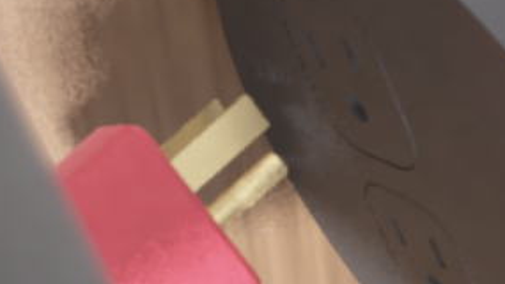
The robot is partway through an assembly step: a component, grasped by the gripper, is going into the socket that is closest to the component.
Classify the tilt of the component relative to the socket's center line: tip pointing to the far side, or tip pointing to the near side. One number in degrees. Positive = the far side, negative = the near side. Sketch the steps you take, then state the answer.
If it were straight, the component would be seen about 77° from end-on
It's seen about 71° from end-on
Its tail end leans 77 - 71 = 6° to the near side, so its tip points to the far side
So: 6

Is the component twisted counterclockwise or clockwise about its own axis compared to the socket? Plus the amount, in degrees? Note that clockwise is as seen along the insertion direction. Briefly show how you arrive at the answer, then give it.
Across its tip, its midline runs from (231, 96) to (286, 172)
Matched to the socket, that would run from (234, 96) to (283, 171)
So it's rolled about 9° counterclockwise
So: counterclockwise, 9°

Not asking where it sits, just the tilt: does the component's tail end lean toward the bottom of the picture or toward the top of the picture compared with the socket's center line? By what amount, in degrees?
down, 8°

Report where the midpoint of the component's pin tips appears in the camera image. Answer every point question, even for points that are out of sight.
(259, 134)

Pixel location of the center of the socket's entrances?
(344, 80)

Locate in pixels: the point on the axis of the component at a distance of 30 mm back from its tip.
(126, 252)

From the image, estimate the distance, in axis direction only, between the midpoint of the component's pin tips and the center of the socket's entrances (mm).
16.7 mm

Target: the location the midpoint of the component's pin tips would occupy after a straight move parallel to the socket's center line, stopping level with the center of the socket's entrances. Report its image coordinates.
(344, 78)
